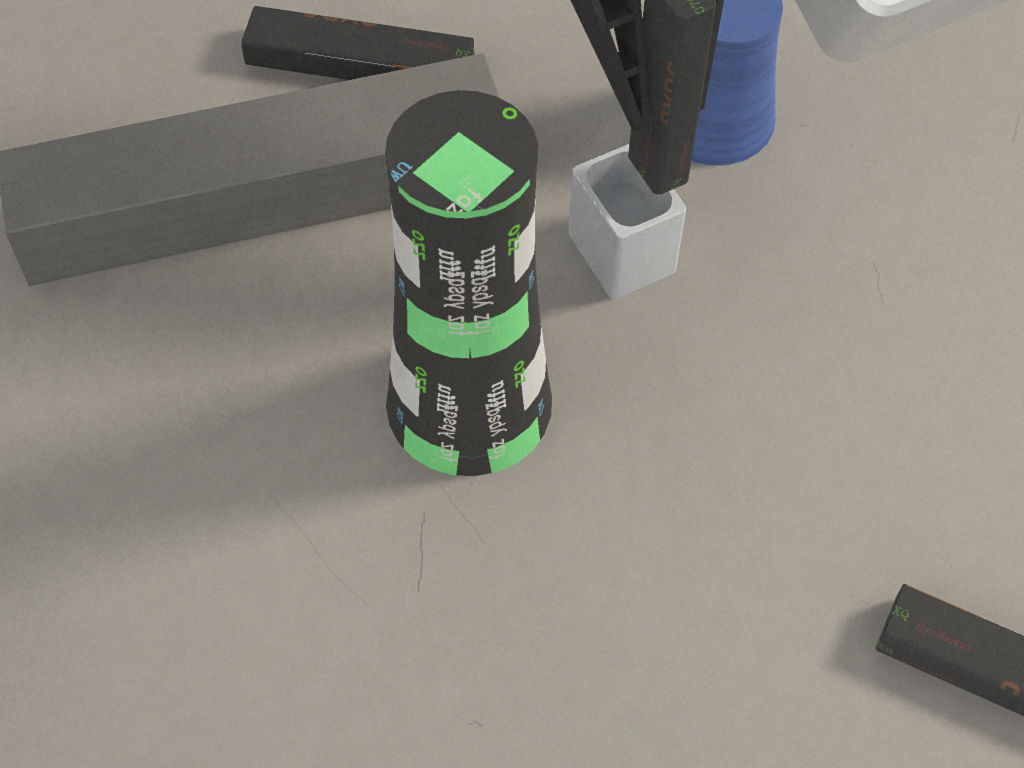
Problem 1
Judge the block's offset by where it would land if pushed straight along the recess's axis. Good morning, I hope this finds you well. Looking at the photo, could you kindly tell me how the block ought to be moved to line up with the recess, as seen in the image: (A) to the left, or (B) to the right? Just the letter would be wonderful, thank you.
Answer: A
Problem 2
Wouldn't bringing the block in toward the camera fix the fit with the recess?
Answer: Yes
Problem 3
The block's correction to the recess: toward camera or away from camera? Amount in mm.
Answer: Toward camera, 4 mm.
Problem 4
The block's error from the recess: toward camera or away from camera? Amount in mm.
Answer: Away from camera, 4 mm.
